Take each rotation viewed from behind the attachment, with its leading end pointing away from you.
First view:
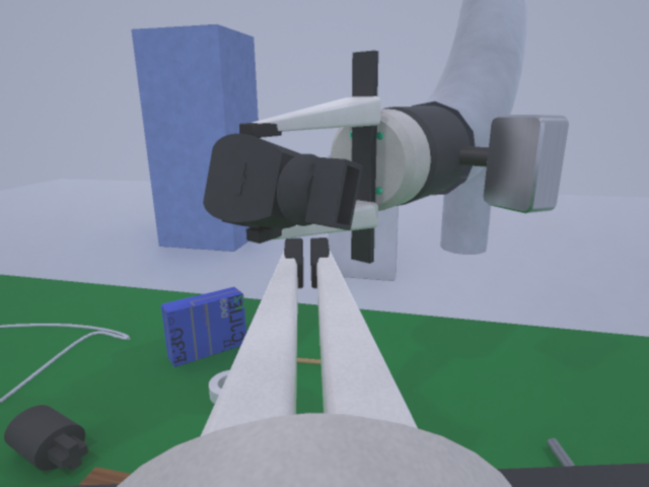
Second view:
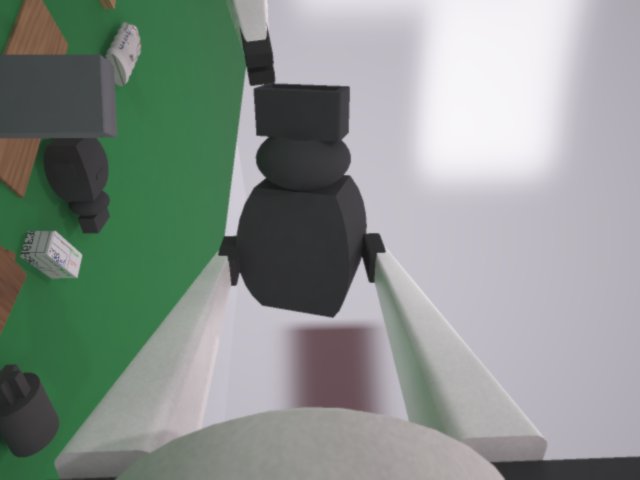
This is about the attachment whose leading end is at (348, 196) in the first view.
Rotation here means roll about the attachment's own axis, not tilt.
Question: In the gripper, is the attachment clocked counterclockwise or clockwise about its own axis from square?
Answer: Counterclockwise

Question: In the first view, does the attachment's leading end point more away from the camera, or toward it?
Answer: Toward
